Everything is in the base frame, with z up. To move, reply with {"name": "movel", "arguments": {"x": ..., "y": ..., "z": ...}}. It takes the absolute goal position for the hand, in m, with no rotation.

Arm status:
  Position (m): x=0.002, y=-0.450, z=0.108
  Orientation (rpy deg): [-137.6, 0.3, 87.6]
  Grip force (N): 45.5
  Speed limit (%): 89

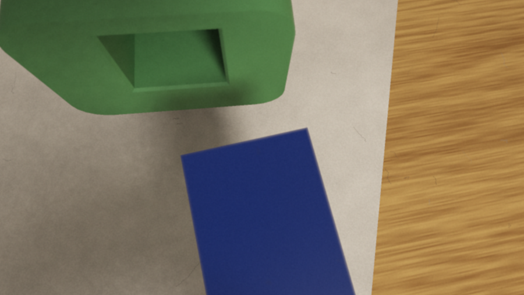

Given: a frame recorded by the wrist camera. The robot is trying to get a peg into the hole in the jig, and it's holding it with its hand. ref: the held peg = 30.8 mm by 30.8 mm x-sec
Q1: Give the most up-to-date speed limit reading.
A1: 89%
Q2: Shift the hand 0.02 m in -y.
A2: {"name": "movel", "arguments": {"x": 0.002, "y": -0.470, "z": 0.108}}
